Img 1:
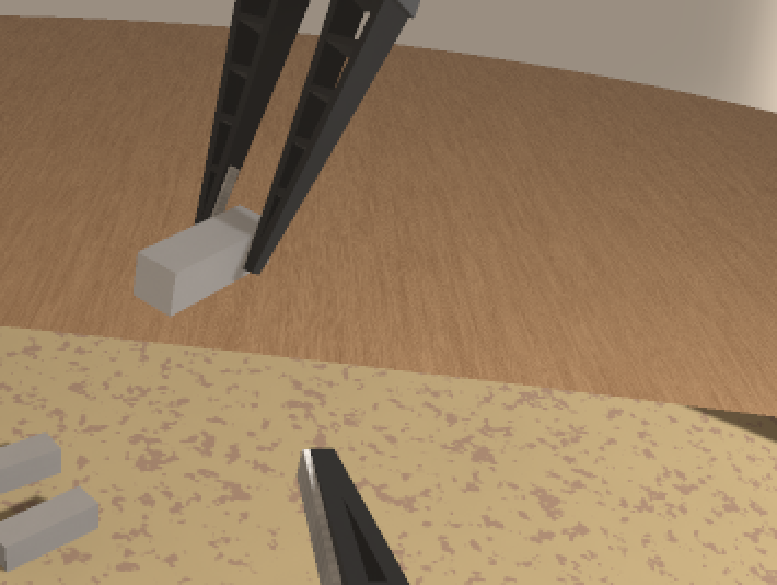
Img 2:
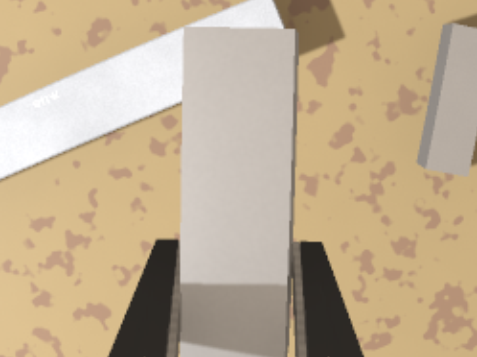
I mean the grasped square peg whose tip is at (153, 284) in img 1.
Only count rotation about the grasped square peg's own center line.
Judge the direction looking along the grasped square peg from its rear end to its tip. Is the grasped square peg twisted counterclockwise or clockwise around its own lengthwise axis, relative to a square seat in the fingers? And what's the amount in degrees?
Counterclockwise, 6°
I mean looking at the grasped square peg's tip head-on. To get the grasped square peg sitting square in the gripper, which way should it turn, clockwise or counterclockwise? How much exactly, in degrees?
Counterclockwise, 6°
